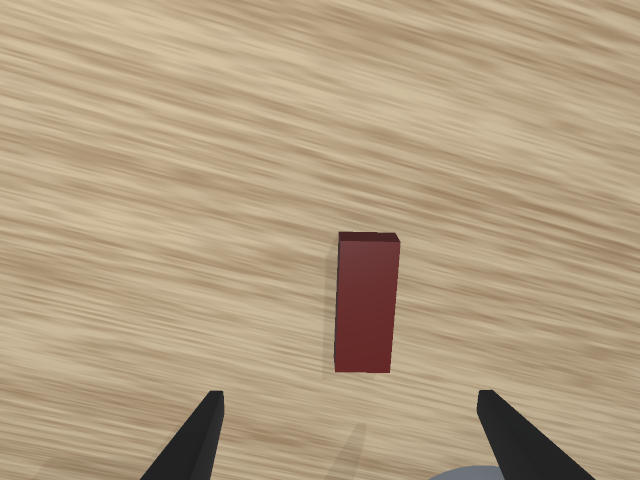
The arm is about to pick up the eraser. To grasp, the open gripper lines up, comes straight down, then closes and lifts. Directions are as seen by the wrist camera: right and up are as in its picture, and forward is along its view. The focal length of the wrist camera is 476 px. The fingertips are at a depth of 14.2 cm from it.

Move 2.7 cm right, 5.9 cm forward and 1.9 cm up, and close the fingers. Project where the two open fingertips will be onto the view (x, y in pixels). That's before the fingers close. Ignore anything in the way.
(315, 308) and (494, 309)

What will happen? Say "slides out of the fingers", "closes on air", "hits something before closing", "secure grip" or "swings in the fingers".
secure grip
